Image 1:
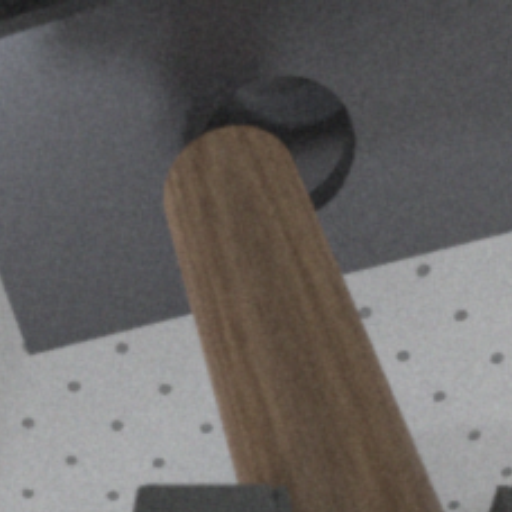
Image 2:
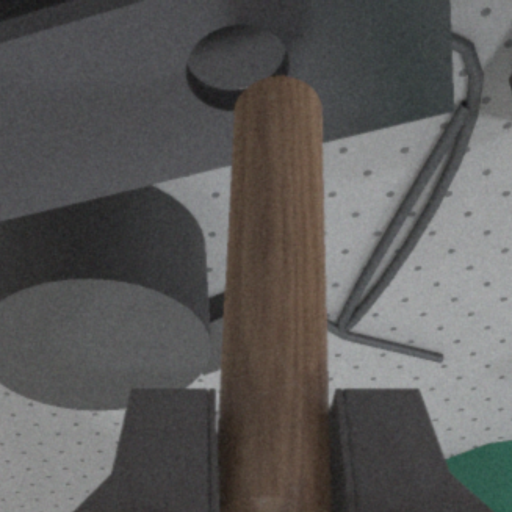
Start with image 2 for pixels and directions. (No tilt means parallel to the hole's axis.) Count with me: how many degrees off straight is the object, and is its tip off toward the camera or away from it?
3 degrees, away from the camera.

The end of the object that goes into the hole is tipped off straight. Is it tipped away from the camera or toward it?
away

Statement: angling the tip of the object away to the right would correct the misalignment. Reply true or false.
false

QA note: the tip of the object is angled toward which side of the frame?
Right

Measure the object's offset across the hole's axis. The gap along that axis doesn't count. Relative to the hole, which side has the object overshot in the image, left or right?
Right

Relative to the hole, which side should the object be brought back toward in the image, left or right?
Left

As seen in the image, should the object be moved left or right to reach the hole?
Left

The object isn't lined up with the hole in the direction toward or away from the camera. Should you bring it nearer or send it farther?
Nearer

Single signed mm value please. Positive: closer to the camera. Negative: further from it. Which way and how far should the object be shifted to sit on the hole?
2
